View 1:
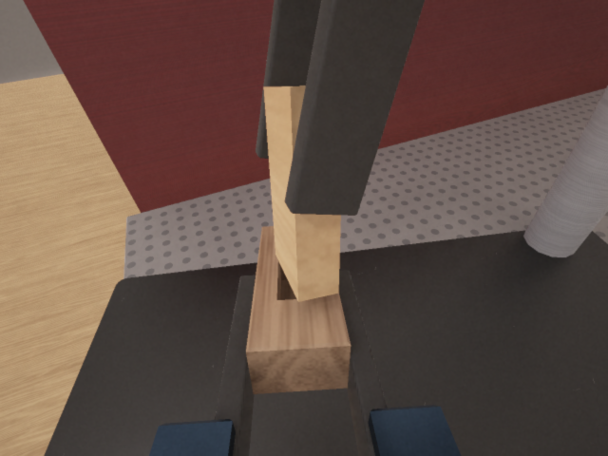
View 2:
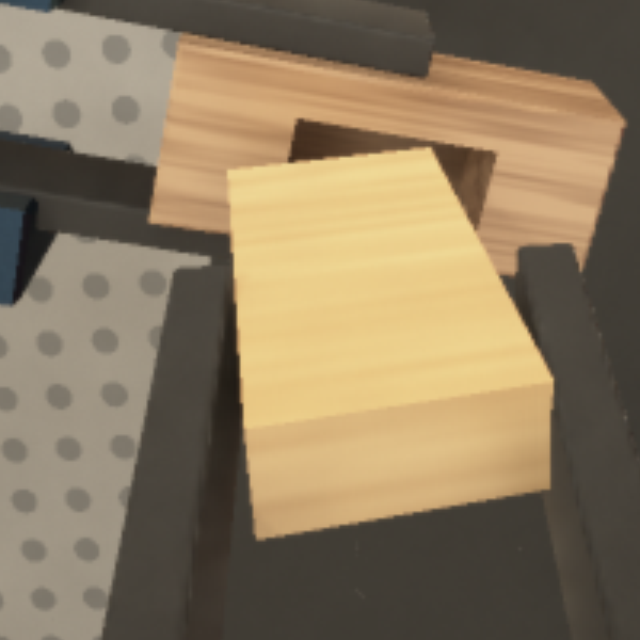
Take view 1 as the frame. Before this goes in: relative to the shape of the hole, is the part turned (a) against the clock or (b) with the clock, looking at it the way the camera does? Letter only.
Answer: a
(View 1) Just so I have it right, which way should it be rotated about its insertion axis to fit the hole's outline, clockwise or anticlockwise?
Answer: Clockwise
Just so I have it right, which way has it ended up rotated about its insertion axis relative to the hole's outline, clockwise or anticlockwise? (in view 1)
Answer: Anticlockwise
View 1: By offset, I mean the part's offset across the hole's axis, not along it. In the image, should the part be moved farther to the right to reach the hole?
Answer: No
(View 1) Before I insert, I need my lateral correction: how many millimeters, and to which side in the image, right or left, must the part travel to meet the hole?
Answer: 2.4 mm, left
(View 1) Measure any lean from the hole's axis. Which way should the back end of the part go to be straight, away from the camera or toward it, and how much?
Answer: Toward the camera, 5.1 degrees.
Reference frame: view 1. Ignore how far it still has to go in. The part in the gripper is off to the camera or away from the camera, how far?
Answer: To the camera, 8.8 mm.
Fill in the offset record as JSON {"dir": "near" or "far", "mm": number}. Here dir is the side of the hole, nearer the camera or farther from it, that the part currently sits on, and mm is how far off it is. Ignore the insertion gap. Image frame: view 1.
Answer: {"dir": "near", "mm": 8.8}
